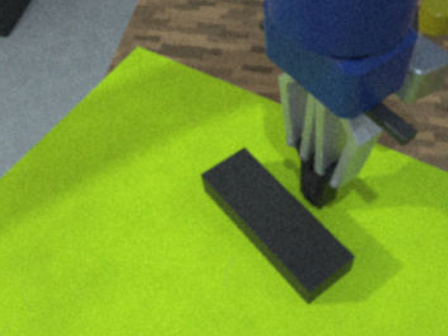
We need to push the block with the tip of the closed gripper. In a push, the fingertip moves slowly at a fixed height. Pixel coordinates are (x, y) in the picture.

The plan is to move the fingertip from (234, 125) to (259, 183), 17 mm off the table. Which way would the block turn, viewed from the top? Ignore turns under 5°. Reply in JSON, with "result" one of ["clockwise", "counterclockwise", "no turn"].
{"result": "no turn"}
